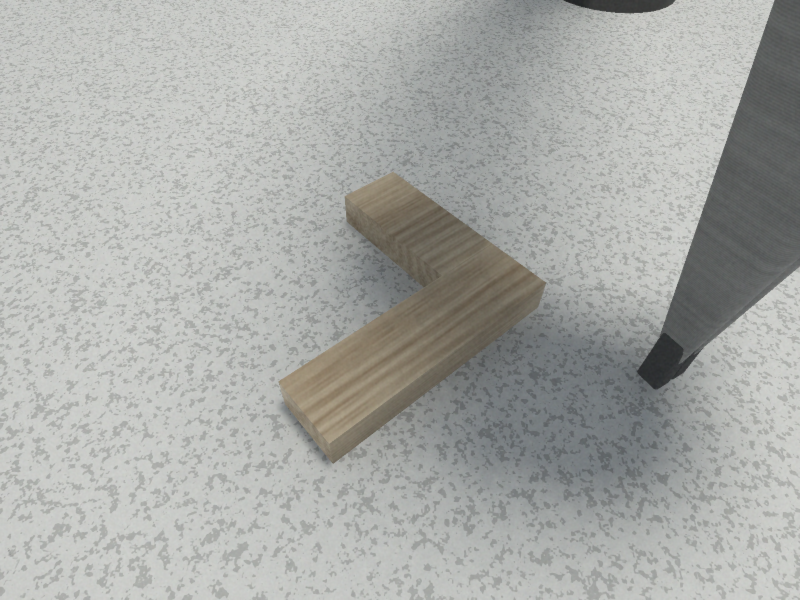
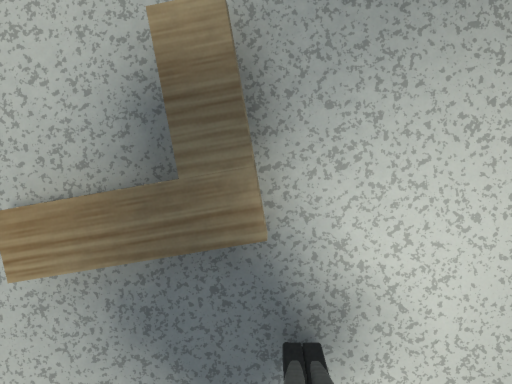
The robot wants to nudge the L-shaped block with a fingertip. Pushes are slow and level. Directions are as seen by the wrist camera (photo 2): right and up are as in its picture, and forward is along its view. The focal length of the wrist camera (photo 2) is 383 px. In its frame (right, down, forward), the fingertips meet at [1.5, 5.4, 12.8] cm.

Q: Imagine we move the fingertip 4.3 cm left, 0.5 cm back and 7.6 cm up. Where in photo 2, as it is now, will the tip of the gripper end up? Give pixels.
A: [170, 122]

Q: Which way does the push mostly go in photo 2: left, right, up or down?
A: up

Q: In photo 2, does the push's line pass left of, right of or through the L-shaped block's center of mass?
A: Right of it

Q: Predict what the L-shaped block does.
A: It slides, and turns counterclockwise by about 30° (seen from above).
